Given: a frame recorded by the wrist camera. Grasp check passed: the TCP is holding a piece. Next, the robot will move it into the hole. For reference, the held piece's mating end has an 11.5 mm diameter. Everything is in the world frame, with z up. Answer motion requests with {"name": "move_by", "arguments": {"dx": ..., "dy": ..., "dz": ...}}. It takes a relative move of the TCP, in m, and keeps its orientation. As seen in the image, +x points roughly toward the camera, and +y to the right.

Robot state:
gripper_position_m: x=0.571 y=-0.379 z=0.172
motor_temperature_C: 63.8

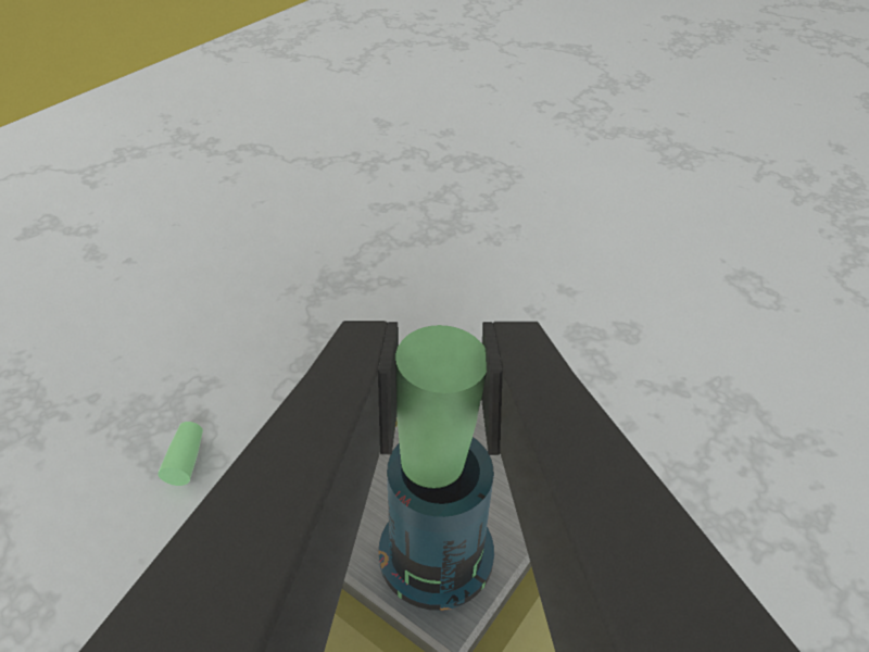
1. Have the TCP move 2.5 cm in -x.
{"name": "move_by", "arguments": {"dx": -0.025, "dy": 0.000, "dz": 0.000}}
